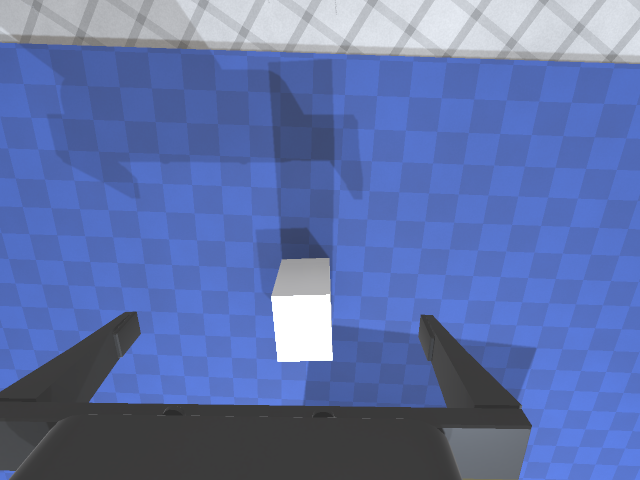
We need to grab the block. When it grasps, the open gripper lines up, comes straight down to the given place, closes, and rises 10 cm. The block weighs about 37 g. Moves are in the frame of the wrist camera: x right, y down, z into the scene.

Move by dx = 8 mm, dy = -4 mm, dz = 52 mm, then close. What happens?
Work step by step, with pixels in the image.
Open fingertips: (204, 292) and (408, 294)
Their height above the table: 25 mm
Way in: clear.
The fingers overlap it by 17 mm from their tips.
Width at the pads: 26 mm
Once gripped, the pads press on it head-on.
Weight: about 37 g
Center of mass: (305, 306), 10 mm horizontally from the middle of where it's gripped
The pads can hold that.
Answer: It's held firmly, and lifts cleanly.
